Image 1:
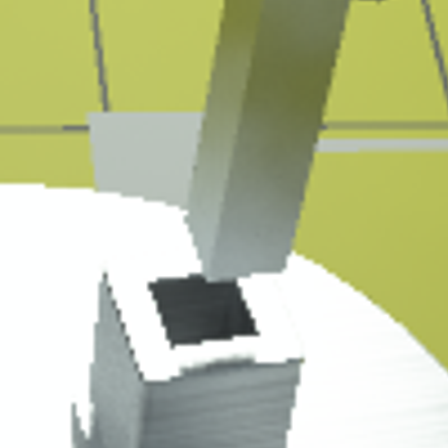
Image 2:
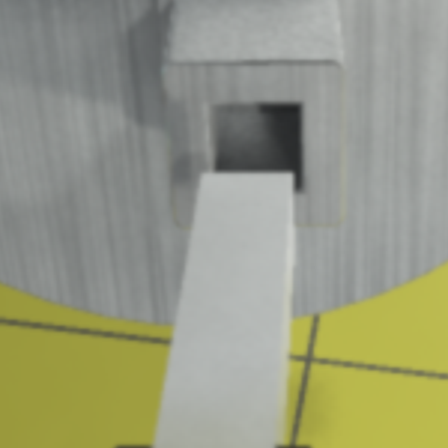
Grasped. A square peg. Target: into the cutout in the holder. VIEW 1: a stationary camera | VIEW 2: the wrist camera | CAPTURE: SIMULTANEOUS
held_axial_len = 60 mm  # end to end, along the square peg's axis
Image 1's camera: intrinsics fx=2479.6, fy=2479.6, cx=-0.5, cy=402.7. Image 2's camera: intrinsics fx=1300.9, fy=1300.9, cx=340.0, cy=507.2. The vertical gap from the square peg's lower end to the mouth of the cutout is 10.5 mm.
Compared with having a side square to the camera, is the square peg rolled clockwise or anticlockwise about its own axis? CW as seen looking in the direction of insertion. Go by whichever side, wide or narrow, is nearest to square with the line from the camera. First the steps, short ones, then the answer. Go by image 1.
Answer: Across its leading end, its midline runs from (198, 254) to (269, 244)
Square to the camera, that would run from (197, 242) to (270, 256)
So it's rolled about 25° anticlockwise
Final answer: anticlockwise
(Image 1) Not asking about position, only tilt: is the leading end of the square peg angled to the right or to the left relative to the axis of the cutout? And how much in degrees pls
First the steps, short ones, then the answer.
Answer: Leading end at (234, 249)
30 mm back along its center line: (272, 66)
If it were straight, that would be at (265, 59)
The difference has a component of 8.1 px to the right
At about 9.15 px/mm, that's 8.1 / 9.15 = 0.9 mm
Its rear end leans asin(0.9 / 30) = 2° that way, so its leading end points to the left
Final answer: left, 2°
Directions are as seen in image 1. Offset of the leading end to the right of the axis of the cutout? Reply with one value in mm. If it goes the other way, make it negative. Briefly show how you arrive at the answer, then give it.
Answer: Leading end at (234, 249), cutout at (202, 307)
Gap along the axis ≈ 10.5 mm
Pushed straight in, it lands at (224, 309)
Its miss has a component of 21.9 px to the right
Scale that way ≈ 8.2 px/mm
Offset = 21.9 / 8.2 = 2.7 mm
Final answer: 2.7
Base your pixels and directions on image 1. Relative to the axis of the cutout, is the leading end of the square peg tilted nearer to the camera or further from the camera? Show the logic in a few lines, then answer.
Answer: If it were straight, the square peg would be seen about 45° from end-on
It's seen about 43° from end-on
Its rear end leans 45 - 43 = 2° nearer to the camera, so its leading end points further from the camera
Final answer: further
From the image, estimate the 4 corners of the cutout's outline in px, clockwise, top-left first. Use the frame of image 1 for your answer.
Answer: (147, 282), (232, 269), (257, 333), (171, 346)
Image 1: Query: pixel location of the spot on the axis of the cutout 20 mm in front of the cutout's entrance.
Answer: (220, 191)
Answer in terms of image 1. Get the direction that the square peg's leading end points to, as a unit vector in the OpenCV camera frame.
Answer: [-0.07, 0.62, 0.78]
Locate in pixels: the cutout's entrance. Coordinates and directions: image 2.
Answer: (256, 149)
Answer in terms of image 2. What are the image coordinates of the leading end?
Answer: (249, 211)
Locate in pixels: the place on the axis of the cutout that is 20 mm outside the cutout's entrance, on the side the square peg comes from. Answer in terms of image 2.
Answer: (253, 230)
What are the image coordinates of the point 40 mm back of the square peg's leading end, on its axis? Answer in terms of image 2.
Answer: (225, 426)
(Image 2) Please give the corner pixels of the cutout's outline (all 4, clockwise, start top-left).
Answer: (206, 105), (301, 103), (303, 191), (212, 192)
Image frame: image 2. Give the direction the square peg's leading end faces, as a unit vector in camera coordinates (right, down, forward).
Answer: [0.00, -0.65, 0.76]
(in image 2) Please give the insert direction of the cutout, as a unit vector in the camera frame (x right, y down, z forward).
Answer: [-0.04, -0.64, 0.77]
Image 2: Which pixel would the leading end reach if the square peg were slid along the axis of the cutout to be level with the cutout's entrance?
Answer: (250, 170)
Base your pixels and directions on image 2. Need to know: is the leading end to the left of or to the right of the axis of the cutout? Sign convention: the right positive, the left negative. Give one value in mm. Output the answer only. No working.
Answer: -0.6
